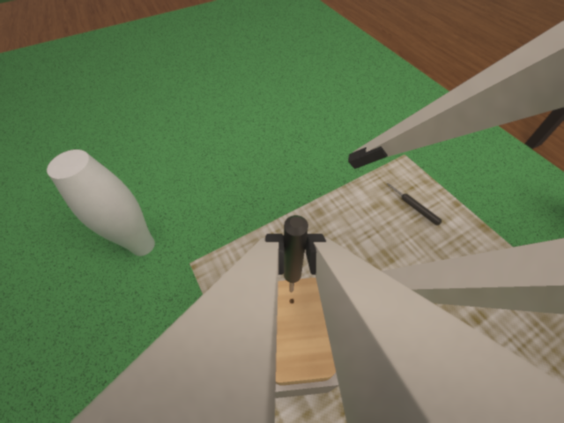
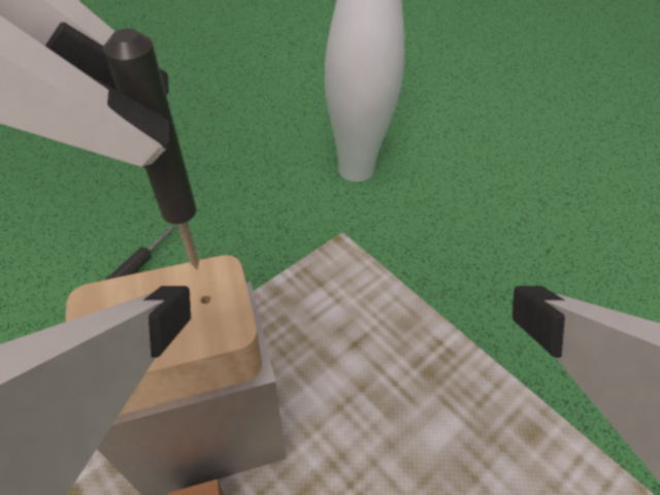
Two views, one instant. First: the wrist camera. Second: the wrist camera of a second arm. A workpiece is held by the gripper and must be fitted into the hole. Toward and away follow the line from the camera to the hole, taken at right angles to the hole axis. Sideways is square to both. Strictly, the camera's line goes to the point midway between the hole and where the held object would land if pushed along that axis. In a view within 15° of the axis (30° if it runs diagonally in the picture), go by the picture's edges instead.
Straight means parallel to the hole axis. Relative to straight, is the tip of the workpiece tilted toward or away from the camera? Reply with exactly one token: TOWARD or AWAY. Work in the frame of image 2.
AWAY
